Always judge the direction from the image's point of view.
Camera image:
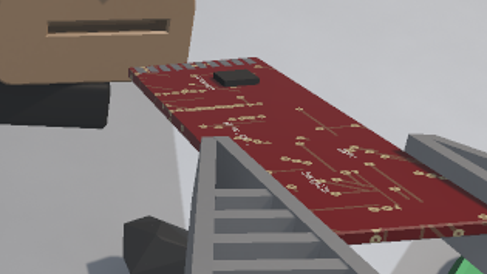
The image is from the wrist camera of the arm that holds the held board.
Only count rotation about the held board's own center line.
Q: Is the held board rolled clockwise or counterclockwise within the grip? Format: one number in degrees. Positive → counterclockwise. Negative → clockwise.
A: 5
